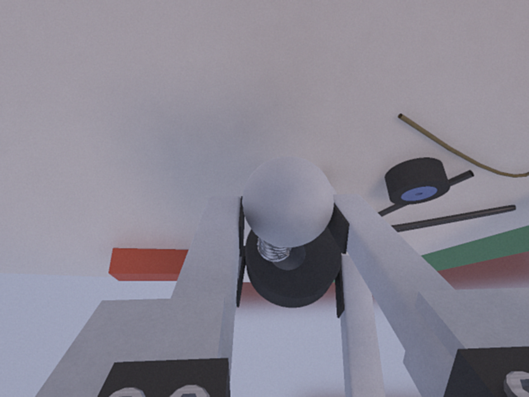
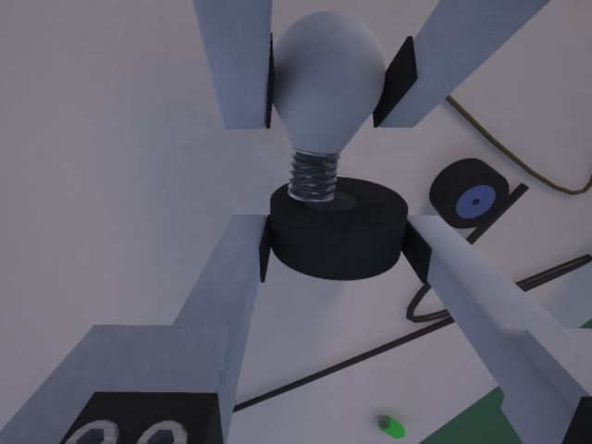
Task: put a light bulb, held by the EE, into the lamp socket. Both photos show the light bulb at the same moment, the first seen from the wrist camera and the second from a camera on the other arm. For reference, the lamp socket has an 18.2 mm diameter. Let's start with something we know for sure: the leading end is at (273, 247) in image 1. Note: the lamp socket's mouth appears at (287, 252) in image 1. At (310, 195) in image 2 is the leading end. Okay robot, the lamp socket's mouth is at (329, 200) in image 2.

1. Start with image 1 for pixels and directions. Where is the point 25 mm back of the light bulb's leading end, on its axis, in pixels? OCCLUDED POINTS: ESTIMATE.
(282, 219)
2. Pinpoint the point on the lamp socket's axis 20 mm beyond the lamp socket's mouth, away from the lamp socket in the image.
(291, 233)
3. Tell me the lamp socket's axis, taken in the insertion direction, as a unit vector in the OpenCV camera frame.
[-0.02, 0.57, 0.82]
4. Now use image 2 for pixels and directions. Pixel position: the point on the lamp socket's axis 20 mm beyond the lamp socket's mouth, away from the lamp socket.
(333, 143)
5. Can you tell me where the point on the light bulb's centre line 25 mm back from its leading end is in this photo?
(319, 122)
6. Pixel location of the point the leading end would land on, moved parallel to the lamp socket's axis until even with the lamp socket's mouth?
(310, 198)
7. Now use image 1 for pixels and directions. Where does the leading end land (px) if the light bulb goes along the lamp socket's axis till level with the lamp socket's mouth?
(273, 247)
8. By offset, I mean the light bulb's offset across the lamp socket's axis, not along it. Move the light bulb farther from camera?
No
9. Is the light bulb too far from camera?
Yes
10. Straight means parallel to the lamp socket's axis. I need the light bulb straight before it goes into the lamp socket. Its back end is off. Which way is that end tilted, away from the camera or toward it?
Away from the camera.
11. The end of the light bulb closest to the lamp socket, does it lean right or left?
It leans left.
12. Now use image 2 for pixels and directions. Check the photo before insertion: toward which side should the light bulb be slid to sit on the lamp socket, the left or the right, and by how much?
The right, 6.9 mm
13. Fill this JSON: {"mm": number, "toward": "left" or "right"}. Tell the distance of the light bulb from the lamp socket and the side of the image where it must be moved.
{"mm": 6.9, "toward": "right"}
